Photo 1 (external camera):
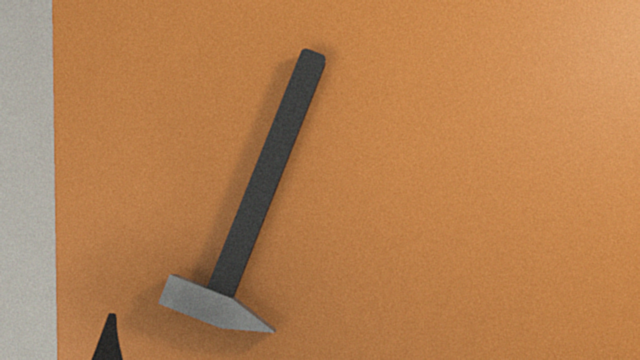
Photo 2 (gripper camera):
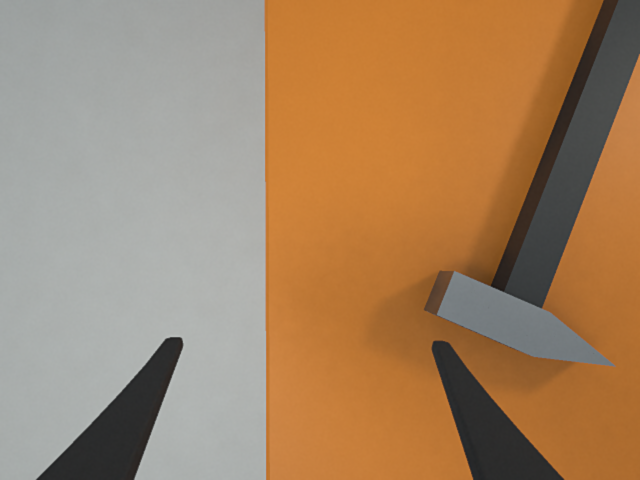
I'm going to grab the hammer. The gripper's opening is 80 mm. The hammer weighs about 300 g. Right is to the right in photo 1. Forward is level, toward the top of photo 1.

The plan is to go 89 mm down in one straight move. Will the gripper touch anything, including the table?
Yes.
